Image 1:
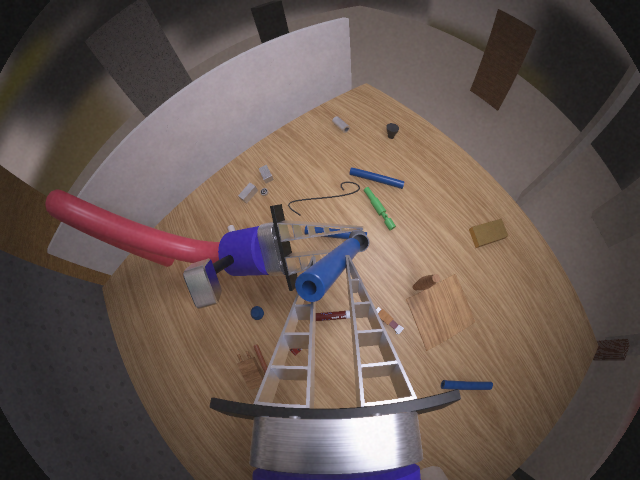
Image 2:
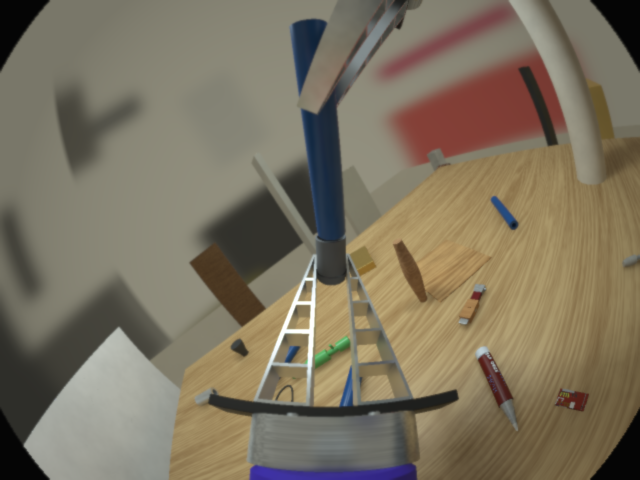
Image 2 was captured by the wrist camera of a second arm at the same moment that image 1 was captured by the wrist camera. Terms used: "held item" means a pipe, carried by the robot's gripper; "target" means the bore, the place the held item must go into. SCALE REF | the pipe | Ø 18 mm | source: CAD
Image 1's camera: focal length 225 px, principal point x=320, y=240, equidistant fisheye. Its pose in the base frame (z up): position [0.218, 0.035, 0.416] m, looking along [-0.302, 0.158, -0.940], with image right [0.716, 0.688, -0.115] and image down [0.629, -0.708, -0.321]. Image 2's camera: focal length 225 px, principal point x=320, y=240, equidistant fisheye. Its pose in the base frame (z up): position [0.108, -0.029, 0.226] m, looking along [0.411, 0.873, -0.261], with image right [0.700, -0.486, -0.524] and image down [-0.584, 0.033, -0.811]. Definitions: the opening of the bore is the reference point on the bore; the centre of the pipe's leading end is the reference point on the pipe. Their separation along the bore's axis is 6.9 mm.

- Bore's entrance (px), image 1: x=359, y=242
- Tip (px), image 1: x=351, y=246
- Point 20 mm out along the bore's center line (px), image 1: x=361, y=246
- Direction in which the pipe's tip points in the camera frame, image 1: [0.33, -0.17, 0.93]
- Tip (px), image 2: x=331, y=231
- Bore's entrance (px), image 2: x=330, y=236
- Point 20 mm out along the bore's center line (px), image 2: x=329, y=207
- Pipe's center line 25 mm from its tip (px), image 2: x=328, y=195
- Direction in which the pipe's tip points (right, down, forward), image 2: [0.11, 0.80, 0.59]
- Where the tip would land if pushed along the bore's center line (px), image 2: x=331, y=241
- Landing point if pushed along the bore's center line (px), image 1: x=351, y=245
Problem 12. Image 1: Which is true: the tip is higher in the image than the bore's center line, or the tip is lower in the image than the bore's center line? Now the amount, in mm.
Lower, 2.6 mm
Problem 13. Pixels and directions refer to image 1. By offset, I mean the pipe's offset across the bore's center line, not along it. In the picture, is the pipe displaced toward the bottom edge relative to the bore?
Yes
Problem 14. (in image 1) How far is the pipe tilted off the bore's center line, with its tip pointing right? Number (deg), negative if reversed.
14
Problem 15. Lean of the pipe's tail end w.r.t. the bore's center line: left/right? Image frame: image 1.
Left
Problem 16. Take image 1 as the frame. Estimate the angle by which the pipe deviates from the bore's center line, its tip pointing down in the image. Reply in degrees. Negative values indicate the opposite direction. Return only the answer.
1
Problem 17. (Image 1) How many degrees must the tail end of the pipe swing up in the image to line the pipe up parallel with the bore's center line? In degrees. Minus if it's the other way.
-1
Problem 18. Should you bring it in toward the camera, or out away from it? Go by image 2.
Out away from it
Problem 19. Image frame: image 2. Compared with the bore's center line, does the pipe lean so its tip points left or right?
Right
